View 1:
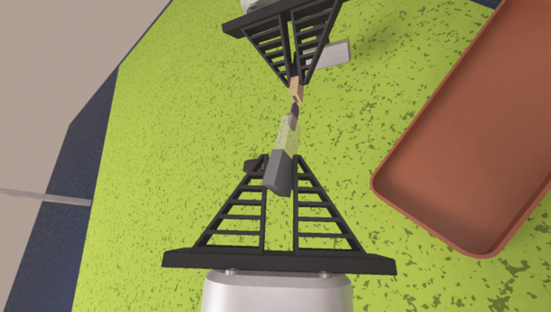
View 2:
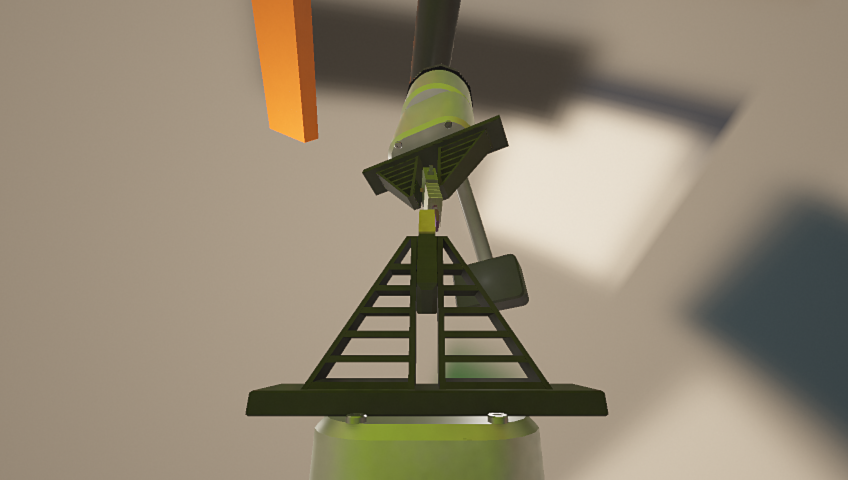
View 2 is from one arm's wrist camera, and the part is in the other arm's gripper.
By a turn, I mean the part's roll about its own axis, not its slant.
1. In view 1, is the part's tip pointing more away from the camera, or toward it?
Away
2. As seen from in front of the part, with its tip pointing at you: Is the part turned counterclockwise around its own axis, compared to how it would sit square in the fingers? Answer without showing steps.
No
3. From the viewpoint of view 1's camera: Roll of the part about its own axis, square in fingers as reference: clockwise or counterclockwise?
Counterclockwise
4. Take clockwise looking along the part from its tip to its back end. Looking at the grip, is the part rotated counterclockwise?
No
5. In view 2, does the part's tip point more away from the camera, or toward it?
Toward
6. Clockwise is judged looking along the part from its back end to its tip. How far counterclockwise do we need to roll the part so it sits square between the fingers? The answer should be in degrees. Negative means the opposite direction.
-27
